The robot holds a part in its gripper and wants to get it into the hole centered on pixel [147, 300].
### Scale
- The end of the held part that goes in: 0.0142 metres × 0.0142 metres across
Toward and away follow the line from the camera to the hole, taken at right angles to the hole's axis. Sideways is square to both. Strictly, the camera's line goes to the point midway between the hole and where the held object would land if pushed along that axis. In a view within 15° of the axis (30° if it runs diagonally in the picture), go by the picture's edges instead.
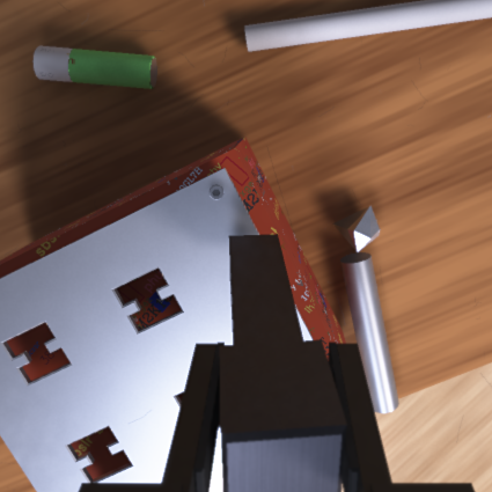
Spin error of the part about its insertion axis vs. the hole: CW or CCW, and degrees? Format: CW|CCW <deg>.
CW 26.2
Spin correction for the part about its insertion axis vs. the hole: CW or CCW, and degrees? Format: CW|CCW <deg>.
CCW 26.2
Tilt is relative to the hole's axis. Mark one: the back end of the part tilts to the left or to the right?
right
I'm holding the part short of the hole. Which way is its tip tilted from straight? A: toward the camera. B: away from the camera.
A
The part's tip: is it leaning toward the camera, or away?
toward
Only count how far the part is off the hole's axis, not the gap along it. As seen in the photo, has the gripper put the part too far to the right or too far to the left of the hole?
It has put it too far to the right.
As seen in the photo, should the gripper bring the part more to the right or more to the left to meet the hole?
It should bring it more to the left.
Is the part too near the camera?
Yes
